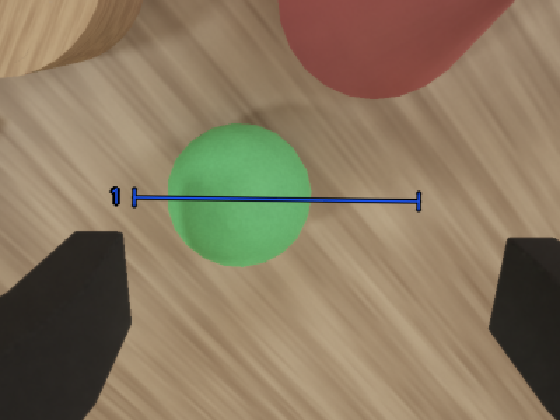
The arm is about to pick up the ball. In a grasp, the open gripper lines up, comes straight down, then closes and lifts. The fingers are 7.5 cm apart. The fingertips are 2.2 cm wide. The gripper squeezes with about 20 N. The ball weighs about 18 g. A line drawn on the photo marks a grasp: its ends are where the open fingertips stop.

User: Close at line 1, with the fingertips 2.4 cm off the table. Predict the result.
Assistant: It's held firmly, and lifts cleanly.
